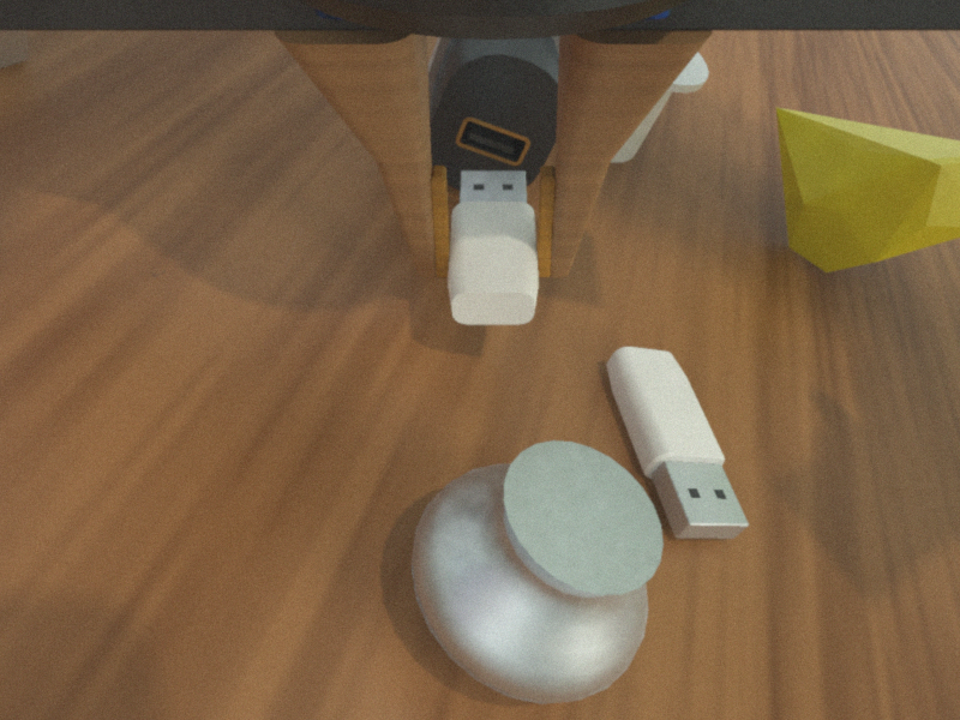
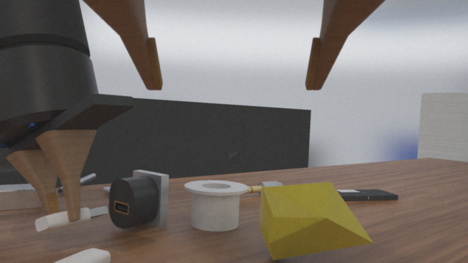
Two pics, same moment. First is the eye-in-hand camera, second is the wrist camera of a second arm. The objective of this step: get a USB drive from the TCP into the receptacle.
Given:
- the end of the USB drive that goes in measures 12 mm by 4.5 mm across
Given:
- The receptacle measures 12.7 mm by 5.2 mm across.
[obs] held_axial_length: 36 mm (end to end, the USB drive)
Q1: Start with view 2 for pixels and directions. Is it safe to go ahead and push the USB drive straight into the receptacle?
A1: No. Roll the USB drive 22.0° clockwise, as seen from its back end. Then push it straight in.
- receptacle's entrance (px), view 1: x=493, y=142
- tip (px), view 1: x=493, y=180
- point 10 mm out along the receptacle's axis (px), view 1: x=493, y=169
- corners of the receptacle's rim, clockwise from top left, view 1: x=468, y=120, x=527, y=141, x=517, y=162, x=458, y=142
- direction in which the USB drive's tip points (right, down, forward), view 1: [0.00, -0.71, 0.70]
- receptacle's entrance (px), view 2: x=121, y=207
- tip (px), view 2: x=102, y=211
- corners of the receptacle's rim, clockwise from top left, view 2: x=115, y=201, x=128, y=205, x=127, y=213, x=114, y=209
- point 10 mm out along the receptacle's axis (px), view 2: x=107, y=210
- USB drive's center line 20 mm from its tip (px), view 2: x=70, y=218
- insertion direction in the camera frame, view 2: [0.59, -0.01, 0.81]
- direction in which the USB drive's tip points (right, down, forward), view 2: [0.59, -0.01, 0.81]
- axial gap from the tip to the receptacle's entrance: 14.0 mm
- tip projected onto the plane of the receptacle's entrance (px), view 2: x=121, y=207
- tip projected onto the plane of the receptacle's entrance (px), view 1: x=493, y=141
